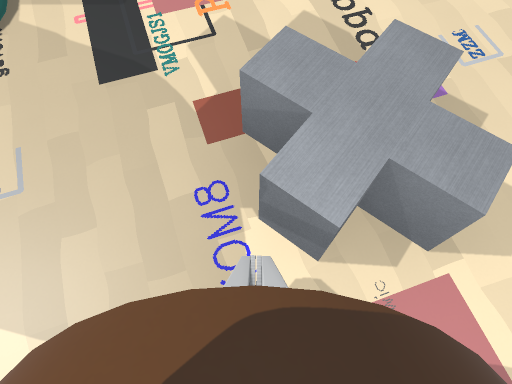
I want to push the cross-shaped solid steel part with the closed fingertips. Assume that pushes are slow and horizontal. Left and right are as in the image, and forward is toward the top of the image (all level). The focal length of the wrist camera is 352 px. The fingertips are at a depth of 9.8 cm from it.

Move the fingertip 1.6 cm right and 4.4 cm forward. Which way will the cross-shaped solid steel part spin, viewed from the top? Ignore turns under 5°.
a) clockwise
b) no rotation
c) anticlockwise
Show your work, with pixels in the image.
The push goes from (256, 266) to (305, 135).
In the image, it goes mostly up.
The center of mass is at (356, 138). Projected to the push's height, it's at (359, 133).
The push's line passes left of the center of mass.
Pushing up, left of the center of mass, turns it clockwise.
Answer: a
